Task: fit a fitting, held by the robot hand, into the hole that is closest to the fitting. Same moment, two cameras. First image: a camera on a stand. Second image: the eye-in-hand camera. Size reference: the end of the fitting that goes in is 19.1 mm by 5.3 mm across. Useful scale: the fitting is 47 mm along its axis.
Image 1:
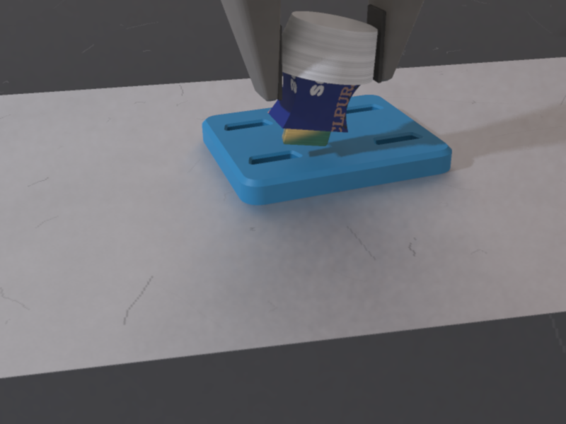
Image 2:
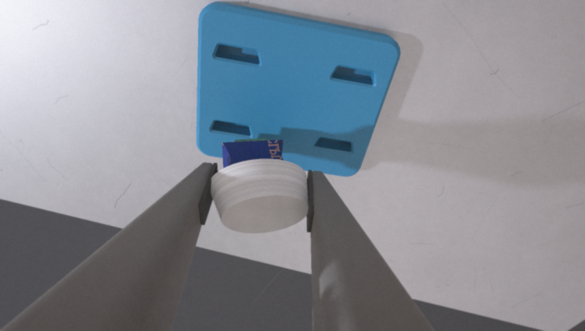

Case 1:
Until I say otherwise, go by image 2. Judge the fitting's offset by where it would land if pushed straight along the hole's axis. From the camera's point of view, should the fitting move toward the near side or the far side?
Toward the near side.

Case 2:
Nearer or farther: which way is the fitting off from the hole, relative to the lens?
Farther

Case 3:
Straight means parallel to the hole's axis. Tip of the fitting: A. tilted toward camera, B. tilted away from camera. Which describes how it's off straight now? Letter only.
A

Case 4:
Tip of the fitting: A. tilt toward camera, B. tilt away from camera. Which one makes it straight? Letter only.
B

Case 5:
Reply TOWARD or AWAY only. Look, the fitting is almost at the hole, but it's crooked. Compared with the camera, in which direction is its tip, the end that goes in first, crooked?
TOWARD

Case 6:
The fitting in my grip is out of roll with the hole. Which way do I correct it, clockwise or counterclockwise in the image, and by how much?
Clockwise, by 5°.

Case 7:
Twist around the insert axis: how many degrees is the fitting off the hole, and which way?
5°, counterclockwise

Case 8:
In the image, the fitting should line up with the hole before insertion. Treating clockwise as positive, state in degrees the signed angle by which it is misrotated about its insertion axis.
-5°

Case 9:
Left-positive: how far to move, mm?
10.9 mm

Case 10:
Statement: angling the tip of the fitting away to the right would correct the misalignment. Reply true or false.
true

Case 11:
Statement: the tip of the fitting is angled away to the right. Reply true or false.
false
